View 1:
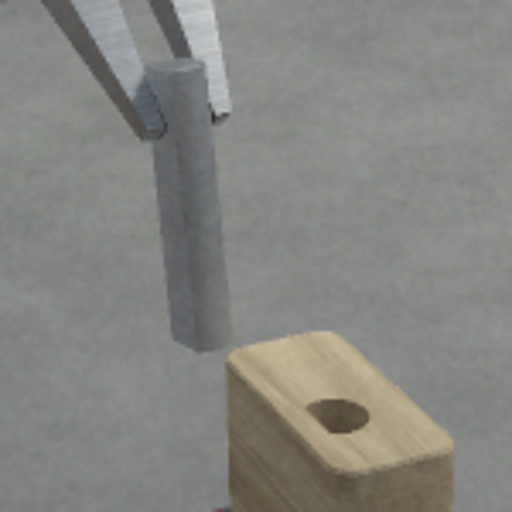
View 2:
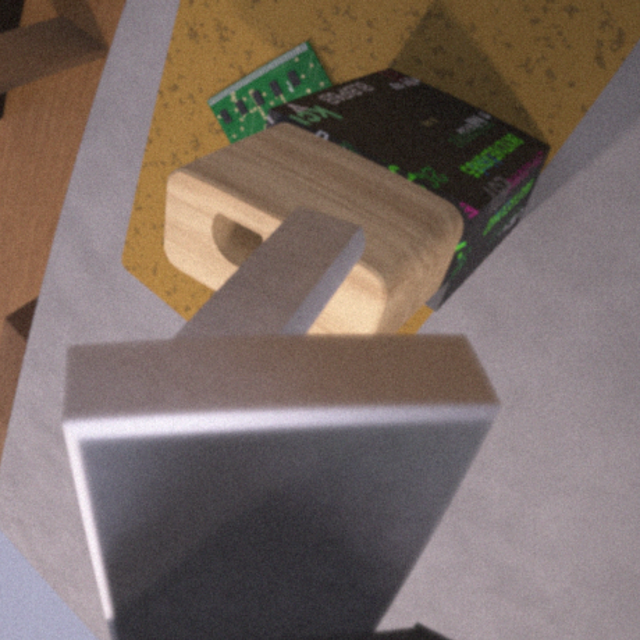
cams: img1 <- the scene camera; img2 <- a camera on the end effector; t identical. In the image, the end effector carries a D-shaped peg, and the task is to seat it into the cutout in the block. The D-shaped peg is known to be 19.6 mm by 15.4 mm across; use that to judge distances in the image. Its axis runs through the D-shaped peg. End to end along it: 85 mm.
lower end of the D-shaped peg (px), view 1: (201, 341)
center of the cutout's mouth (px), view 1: (335, 416)
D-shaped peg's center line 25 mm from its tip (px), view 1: (192, 261)
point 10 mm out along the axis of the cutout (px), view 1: (334, 385)
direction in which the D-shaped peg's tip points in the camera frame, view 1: [0.12, 0.98, 0.14]
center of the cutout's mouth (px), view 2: (237, 239)
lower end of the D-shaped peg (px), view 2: (327, 234)
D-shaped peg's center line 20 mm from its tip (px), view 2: (294, 273)
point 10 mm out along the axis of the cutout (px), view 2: (216, 251)
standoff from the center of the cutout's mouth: 13.4 mm
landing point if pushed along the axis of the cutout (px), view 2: (353, 216)
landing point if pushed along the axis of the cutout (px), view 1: (202, 381)

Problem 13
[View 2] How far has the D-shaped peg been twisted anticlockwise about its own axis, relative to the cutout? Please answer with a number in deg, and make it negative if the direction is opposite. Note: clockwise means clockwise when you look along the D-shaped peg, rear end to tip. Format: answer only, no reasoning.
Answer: +5

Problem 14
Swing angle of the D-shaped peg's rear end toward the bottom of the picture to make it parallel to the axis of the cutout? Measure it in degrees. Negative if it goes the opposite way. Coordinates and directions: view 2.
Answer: -9

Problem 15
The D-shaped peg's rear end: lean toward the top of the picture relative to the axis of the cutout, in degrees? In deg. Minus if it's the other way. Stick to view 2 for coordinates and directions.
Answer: -9

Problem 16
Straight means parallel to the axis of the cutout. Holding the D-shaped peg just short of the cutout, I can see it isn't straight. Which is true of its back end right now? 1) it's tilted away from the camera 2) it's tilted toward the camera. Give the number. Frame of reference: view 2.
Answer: 2

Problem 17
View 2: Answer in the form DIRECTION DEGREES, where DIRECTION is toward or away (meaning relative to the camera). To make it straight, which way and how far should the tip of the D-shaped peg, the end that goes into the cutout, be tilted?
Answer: toward 6

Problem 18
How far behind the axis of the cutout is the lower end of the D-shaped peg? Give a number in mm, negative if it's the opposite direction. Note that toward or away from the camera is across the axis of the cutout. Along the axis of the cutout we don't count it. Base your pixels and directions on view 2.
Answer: -41.7

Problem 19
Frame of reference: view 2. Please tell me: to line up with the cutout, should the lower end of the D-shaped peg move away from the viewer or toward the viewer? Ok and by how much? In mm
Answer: away, 41.7 mm
